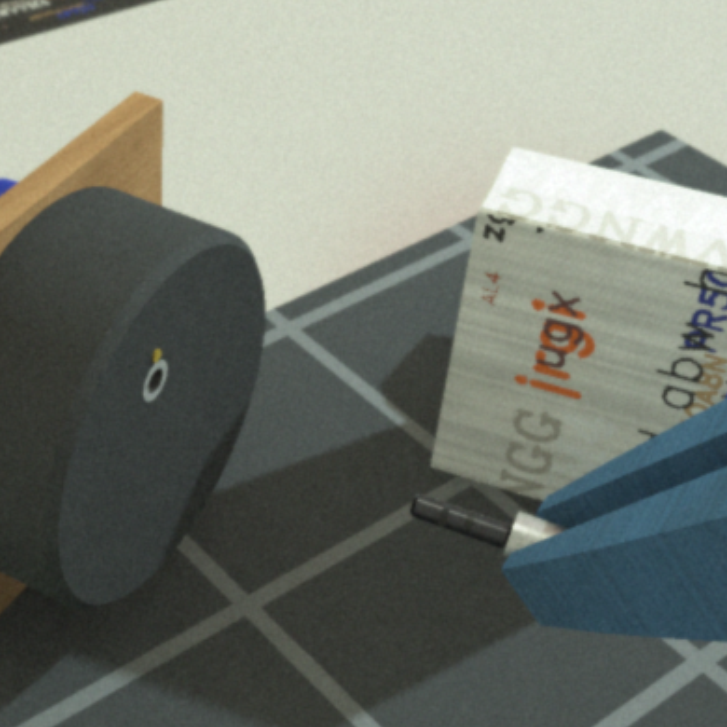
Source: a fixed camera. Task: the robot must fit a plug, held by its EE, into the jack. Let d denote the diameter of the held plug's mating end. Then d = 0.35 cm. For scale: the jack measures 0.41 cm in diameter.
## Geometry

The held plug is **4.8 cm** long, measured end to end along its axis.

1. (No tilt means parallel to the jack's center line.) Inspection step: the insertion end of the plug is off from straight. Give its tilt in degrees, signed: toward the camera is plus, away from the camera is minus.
8°

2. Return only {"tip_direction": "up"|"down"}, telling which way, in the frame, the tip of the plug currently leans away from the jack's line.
{"tip_direction": "down"}

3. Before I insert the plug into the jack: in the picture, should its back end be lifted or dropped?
Dropped

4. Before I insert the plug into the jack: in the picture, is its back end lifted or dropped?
Lifted

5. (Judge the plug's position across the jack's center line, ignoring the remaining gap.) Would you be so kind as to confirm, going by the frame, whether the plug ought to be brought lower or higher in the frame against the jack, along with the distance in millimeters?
Higher, 1.8 mm

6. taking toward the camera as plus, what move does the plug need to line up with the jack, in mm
+2.0 mm

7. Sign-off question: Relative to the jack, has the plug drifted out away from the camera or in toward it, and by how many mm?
Out away from the camera, 2.0 mm
